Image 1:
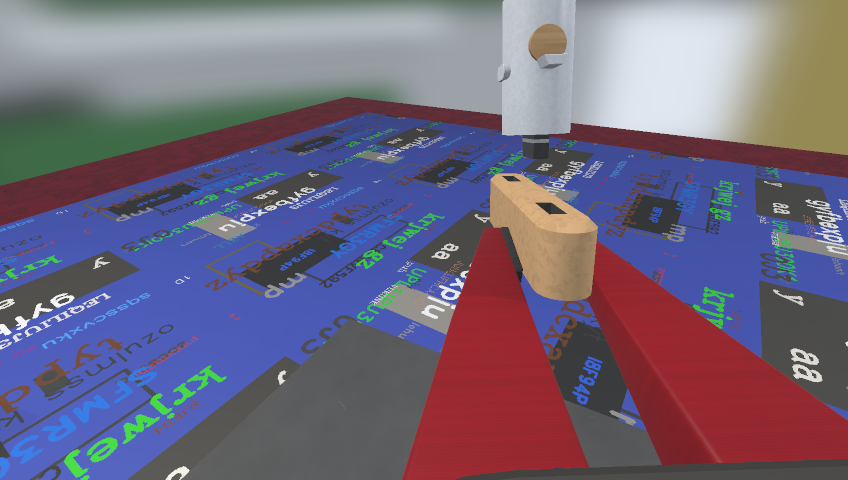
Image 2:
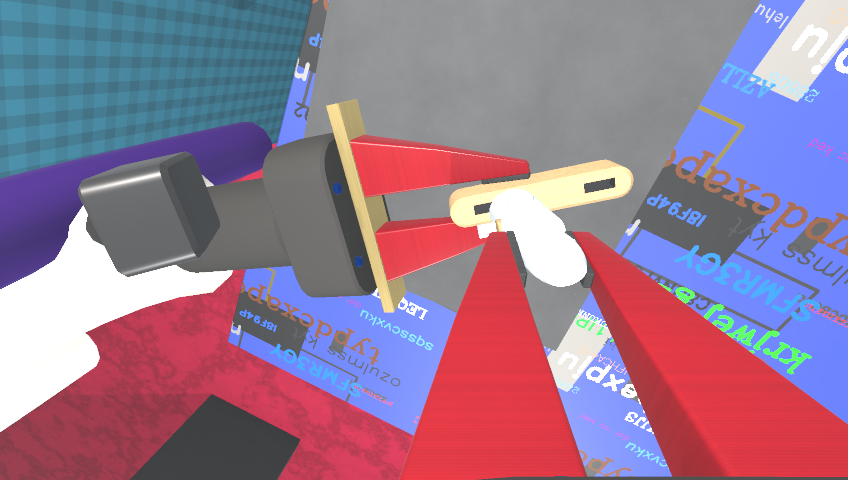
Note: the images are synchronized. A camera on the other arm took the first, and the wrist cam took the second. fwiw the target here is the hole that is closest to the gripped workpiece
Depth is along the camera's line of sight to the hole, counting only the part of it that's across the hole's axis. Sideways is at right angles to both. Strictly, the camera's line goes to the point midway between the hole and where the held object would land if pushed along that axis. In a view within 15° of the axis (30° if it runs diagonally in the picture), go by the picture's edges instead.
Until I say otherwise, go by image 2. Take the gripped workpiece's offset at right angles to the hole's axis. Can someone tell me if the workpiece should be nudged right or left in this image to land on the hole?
It should be nudged left.

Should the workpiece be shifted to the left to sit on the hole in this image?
Yes
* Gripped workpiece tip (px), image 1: (534, 157)
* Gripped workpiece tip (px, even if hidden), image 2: (510, 206)
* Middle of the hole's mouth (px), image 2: (489, 207)
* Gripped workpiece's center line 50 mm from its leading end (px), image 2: (554, 258)
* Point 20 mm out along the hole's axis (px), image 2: (496, 224)
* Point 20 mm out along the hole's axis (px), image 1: (555, 117)
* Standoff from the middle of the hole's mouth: 11 mm

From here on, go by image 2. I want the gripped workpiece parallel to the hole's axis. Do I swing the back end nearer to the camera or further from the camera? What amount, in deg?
0 degrees
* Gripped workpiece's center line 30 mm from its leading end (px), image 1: (537, 18)

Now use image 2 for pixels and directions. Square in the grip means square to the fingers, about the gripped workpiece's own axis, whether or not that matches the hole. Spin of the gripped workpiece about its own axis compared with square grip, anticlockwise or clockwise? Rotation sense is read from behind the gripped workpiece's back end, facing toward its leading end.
Anticlockwise
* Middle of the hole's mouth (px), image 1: (550, 207)
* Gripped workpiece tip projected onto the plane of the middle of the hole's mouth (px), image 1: (532, 202)
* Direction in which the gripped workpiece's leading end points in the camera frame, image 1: [0.04, 0.97, 0.25]
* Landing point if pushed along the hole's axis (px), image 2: (505, 198)
